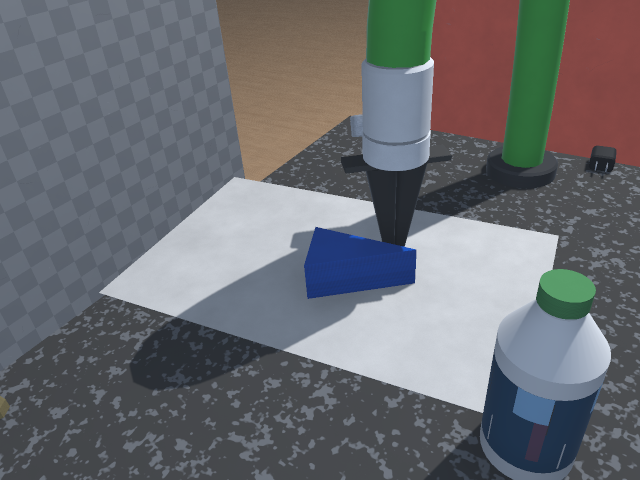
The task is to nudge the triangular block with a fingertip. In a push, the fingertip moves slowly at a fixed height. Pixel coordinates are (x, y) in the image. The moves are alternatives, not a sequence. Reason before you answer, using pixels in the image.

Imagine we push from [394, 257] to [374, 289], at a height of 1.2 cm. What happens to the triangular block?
Center of mass: [345, 263]
Looking along the push, its line passes 3.9 cm left of the center of mass.
Pushing on the left turns it clockwise.
Answer: It slides, and turns clockwise by about 45° (seen from above).

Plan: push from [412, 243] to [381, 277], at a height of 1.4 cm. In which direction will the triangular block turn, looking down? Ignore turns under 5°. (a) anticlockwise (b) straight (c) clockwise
Center of mass: [345, 263]
Looking along the push, its line passes 3.8 cm left of the center of mass.
Pushing on the left turns it clockwise.
Answer: c
